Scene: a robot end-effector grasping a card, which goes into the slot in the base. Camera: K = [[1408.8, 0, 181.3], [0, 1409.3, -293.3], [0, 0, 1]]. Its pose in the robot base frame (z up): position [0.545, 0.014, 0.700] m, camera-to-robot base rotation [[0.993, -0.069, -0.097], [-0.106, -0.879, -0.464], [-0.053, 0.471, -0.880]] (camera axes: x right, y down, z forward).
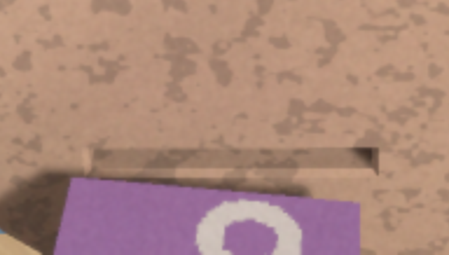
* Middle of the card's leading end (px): [214, 196]
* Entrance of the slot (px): [230, 163]
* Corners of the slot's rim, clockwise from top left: [88, 153], [372, 152], [372, 173], [90, 173]
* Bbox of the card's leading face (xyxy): [72, 175, 360, 218]
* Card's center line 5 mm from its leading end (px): [208, 245]
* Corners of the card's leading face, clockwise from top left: [72, 175], [360, 200], [358, 218], [73, 193]
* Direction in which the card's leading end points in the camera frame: [0.11, -0.47, 0.88]
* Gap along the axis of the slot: 4 mm
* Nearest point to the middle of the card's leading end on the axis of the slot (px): [228, 198]
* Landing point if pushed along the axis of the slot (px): [216, 161]
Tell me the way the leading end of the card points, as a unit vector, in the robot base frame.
[0.06, -0.01, -1.00]
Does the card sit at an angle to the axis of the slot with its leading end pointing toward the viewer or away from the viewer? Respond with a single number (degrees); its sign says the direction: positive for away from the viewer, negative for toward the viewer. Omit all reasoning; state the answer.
-0.1
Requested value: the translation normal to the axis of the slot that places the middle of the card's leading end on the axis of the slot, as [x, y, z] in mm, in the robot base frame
[1.2, -0.2, 0.0]
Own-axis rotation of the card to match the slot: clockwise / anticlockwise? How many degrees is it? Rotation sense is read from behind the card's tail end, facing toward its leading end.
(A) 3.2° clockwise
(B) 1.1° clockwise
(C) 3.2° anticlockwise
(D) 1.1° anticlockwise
C
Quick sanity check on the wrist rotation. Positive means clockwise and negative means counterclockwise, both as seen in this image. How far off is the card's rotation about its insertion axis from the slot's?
3.2°
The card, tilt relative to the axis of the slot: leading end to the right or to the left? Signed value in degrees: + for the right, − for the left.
3.5
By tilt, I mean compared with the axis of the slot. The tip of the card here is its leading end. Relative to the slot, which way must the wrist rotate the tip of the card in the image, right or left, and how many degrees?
Left, 3.5 degrees
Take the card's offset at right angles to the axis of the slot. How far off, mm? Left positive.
1 mm
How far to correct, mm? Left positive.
-1 mm
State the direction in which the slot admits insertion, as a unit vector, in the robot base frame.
[0.00, 0.00, -1.00]
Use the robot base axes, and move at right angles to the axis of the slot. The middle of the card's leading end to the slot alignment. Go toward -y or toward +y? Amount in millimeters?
0 mm
